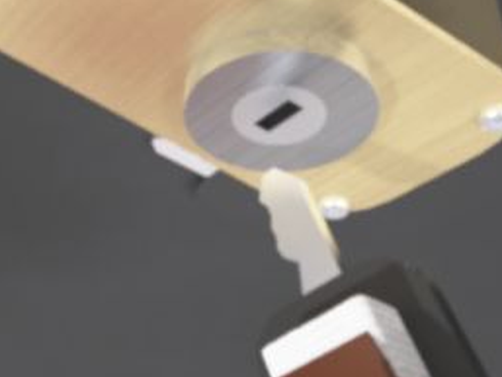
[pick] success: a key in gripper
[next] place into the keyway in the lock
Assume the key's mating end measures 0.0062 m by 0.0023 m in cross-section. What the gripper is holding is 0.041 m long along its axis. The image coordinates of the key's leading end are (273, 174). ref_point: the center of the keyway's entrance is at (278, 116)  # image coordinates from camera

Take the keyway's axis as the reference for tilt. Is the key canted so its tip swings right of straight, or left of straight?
Left
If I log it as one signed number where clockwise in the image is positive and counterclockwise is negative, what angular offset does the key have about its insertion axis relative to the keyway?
10°
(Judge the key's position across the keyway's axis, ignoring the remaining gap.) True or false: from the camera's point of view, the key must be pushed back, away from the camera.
False
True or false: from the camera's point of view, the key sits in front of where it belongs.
False
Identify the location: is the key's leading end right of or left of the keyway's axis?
Left
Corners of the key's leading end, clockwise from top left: (262, 175), (273, 168), (283, 173), (272, 181)
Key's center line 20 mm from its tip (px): (331, 303)
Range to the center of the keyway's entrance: 13.0 cm
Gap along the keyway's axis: 7.0 mm
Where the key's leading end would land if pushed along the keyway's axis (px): (272, 134)
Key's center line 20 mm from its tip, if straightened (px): (276, 305)
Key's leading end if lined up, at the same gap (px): (279, 156)
